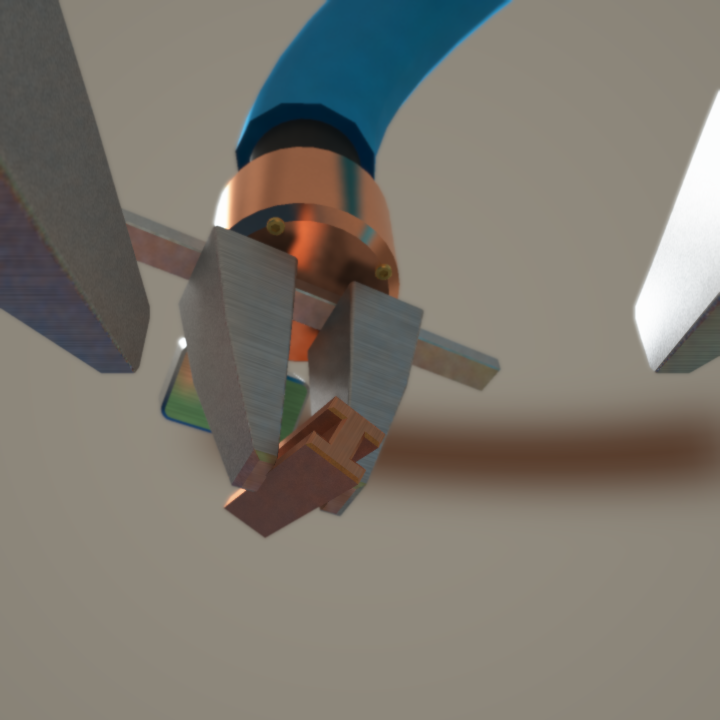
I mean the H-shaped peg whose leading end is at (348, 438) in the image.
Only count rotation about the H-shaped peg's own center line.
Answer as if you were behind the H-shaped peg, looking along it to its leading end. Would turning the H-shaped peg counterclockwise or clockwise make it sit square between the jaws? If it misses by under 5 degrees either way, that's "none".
clockwise
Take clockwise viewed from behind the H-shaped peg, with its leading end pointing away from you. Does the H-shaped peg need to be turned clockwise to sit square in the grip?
yes
